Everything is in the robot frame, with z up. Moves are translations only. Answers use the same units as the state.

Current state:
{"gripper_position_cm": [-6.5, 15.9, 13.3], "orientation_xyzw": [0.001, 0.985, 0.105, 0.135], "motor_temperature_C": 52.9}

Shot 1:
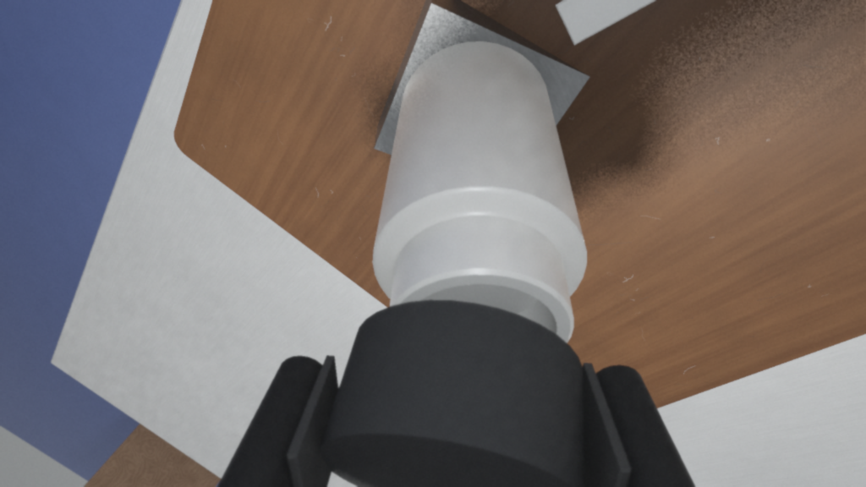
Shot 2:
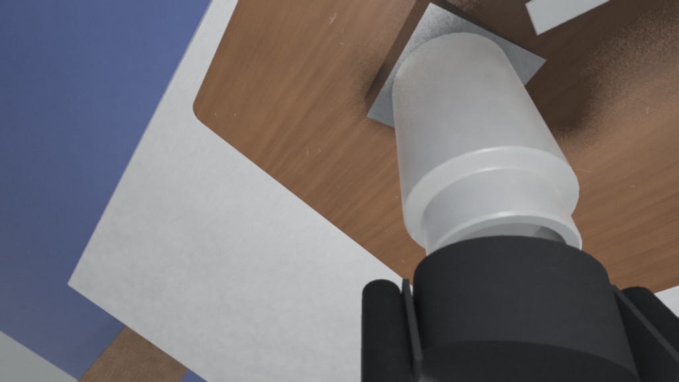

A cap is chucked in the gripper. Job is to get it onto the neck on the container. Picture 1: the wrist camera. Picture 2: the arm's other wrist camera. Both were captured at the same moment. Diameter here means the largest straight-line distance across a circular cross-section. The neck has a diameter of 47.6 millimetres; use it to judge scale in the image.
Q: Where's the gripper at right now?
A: [-6.5, 15.9, 13.3]
